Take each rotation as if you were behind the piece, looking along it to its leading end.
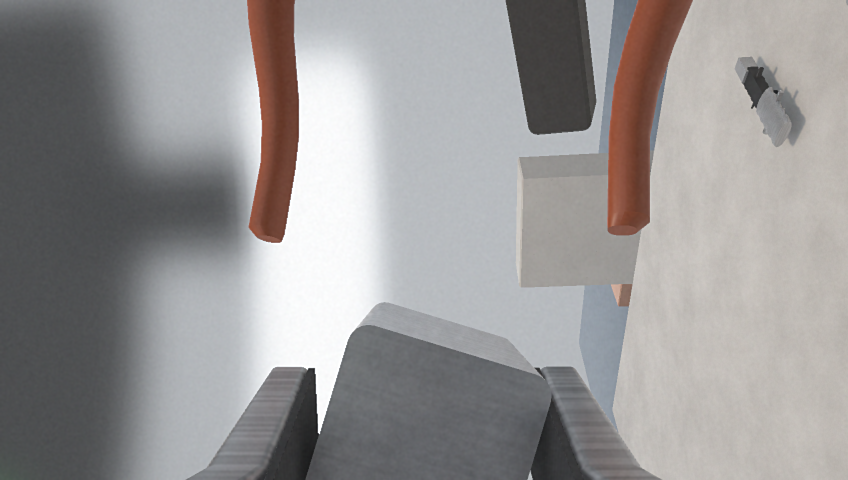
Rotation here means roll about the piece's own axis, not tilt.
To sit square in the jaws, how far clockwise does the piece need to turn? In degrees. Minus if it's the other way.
-16.8
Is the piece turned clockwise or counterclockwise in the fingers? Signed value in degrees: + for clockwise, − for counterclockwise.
16.8
